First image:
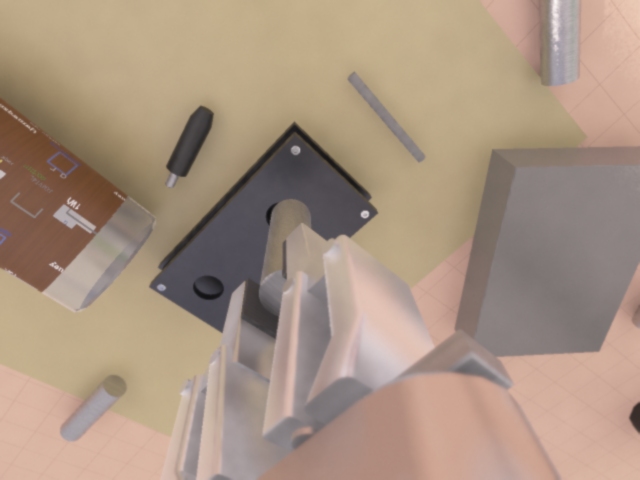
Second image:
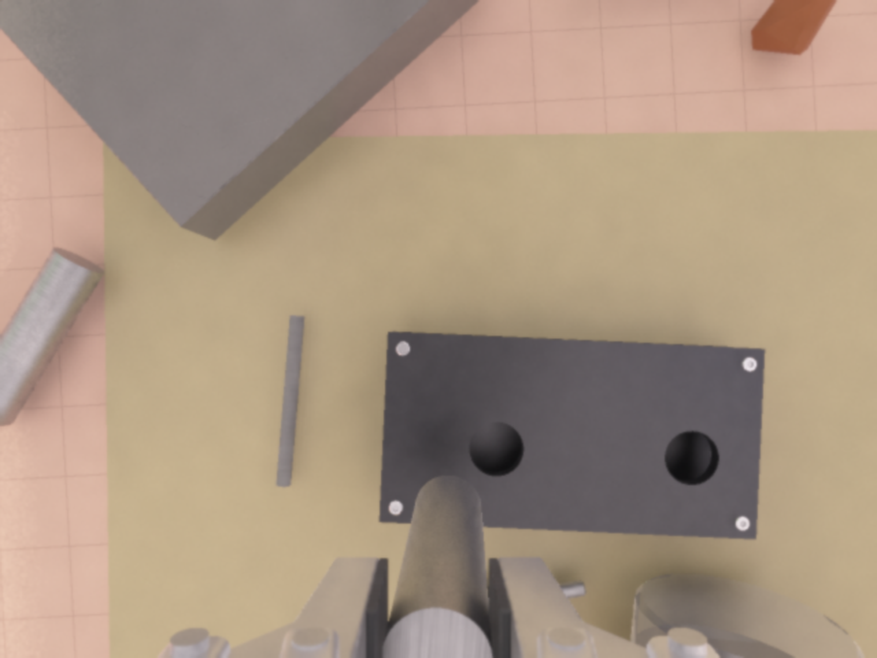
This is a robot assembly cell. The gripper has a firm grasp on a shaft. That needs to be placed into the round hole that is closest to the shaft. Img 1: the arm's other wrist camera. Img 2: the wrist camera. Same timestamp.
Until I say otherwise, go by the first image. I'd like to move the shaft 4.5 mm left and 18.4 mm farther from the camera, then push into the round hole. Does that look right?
No. Tilt the shaft's back end 5° farther from the camera, pivoting on its tip. Then make that move, and guide it straight in.

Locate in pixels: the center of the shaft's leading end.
(291, 217)

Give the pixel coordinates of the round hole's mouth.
(282, 216)

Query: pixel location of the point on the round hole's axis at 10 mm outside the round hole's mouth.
(282, 225)

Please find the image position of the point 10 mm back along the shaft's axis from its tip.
(290, 226)

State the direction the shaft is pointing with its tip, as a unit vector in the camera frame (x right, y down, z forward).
[-0.04, -0.42, 0.90]

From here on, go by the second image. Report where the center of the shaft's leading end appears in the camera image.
(448, 507)

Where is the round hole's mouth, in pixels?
(496, 449)

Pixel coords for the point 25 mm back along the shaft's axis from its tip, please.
(445, 548)

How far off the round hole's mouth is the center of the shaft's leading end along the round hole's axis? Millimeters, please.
37.0 mm

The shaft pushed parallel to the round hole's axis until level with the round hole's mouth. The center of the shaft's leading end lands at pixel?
(446, 474)

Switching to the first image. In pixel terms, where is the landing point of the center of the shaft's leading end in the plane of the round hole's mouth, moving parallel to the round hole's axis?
(290, 186)
